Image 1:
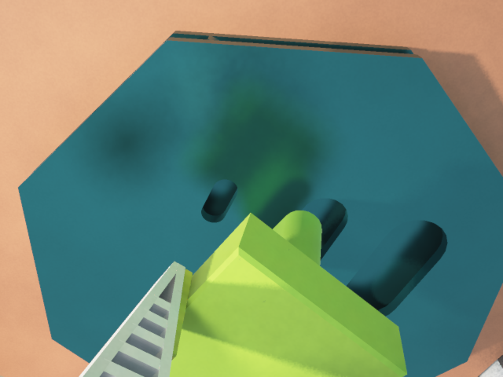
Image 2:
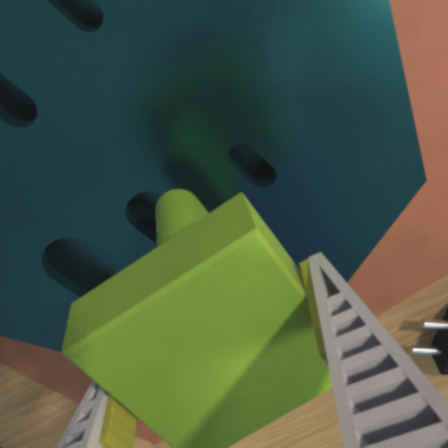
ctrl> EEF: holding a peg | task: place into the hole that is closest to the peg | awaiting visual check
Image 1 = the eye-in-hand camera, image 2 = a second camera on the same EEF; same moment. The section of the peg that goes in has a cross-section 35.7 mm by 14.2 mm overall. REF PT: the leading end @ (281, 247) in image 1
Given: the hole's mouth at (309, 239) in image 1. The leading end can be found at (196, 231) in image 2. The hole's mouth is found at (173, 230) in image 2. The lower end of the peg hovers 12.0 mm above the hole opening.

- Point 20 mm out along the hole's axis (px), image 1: (315, 273)
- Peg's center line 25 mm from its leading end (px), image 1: (273, 290)
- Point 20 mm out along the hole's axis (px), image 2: (169, 268)
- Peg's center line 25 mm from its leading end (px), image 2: (205, 277)
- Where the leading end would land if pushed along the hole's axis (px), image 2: (197, 209)
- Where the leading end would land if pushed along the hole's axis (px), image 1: (280, 228)

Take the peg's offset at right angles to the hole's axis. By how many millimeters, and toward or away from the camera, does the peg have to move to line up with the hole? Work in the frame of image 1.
6.9 mm away from the camera.

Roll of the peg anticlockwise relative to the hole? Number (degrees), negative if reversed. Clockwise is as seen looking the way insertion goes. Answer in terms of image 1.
-11

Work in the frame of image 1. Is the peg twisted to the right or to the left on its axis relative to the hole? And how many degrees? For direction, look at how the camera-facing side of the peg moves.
11 deg right

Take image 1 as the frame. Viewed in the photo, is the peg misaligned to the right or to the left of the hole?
Left

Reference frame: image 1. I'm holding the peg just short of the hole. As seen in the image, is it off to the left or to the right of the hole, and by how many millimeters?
To the left, 10.5 mm

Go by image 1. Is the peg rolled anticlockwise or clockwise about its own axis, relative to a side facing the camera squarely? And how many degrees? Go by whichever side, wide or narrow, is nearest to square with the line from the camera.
30 deg clockwise

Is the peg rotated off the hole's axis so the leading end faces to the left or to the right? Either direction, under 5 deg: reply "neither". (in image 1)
Right

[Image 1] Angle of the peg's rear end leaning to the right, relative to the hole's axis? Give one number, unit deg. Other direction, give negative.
-8

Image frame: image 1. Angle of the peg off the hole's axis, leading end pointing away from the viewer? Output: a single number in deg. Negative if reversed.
+6

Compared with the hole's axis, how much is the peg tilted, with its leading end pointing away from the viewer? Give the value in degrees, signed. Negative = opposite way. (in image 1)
+6
